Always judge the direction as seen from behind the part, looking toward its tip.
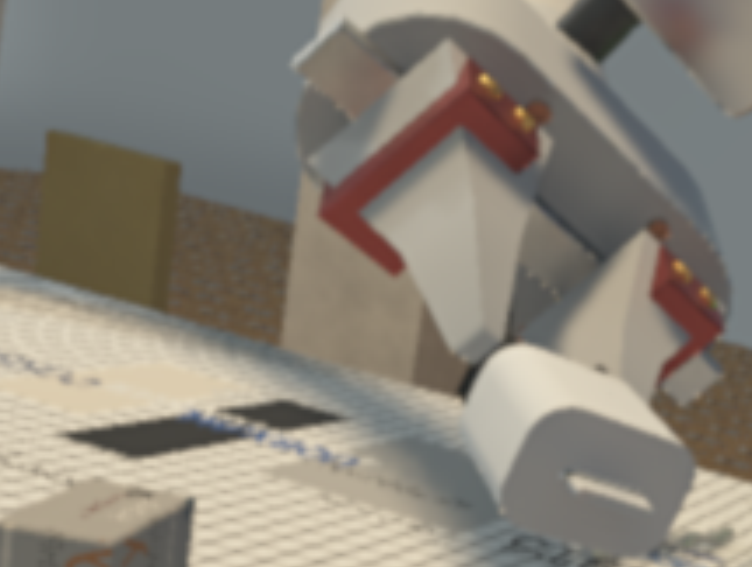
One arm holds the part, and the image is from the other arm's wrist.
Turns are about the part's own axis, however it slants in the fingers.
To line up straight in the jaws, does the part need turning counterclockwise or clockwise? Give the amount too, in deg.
Counterclockwise, 18 degrees
